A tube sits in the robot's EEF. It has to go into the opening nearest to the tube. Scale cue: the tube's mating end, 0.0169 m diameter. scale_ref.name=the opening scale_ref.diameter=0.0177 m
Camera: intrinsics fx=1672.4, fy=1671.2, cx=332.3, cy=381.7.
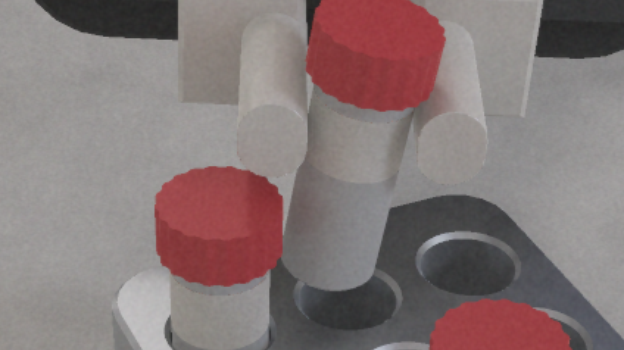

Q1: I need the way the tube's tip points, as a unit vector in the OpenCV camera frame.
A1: [-0.18, 0.73, 0.65]

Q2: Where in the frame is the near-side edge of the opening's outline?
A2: (346, 326)

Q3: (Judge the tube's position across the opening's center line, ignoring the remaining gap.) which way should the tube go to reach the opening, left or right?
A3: right

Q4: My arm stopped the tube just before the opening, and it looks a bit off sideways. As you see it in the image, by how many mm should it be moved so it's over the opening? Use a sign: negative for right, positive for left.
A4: -4.1 mm

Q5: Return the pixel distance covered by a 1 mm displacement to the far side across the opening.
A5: 3.4

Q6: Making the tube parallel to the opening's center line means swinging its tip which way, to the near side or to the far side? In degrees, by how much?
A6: 0°

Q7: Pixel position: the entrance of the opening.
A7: (347, 295)

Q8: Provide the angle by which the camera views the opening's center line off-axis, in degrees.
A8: 52

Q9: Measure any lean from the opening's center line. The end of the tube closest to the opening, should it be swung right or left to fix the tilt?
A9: It should be swung right.

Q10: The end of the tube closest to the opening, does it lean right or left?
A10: It leans left.

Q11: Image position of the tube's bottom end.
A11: (326, 263)

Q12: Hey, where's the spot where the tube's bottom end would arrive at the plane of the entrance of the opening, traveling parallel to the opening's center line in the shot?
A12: (325, 293)
